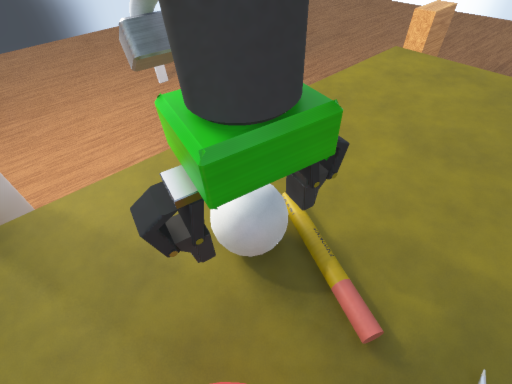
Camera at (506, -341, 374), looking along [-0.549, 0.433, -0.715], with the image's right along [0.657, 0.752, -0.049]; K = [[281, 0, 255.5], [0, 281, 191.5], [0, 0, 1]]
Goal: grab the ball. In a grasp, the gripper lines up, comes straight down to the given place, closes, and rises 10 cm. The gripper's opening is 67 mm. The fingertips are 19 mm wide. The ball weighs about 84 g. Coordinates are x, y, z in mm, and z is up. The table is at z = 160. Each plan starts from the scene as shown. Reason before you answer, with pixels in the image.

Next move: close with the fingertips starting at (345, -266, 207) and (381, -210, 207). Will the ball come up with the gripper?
Open fingertips: (207, 187) and (284, 176)
Their height above the table: 47 mm
Way in: clear.
The fingers overlap it by 12 mm from their tips.
They meet a corner or a slope.
That's too steep for friction to hold.
Answer: No

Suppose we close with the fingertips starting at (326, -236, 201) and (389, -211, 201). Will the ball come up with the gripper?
Open fingertips: (223, 166) and (288, 186)
Their height above the table: 41 mm
Way in: clear.
The fingers overlap it by 7 mm from their tips.
They only catch its edge, so the first finger pushes it aside.
Answer: No.
